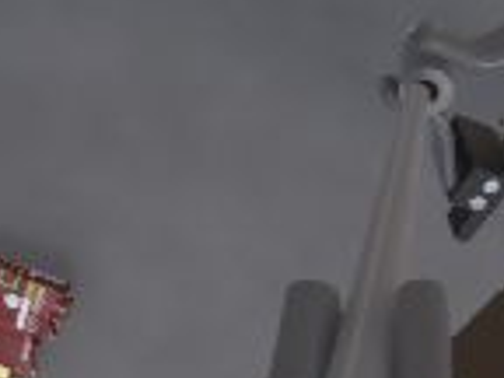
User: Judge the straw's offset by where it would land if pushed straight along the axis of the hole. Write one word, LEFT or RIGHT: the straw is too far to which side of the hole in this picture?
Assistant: LEFT
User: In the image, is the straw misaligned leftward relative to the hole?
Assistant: Yes
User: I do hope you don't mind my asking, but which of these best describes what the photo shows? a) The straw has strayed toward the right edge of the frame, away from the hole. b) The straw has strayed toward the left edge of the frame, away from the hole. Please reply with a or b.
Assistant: b
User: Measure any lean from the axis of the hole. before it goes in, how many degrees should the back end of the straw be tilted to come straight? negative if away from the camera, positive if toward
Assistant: -16°
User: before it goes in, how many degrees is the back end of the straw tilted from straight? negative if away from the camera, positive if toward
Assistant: +16°
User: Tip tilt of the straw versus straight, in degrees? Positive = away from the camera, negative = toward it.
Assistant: +16°
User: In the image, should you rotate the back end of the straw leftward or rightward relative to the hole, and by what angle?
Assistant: Rightward, 2°
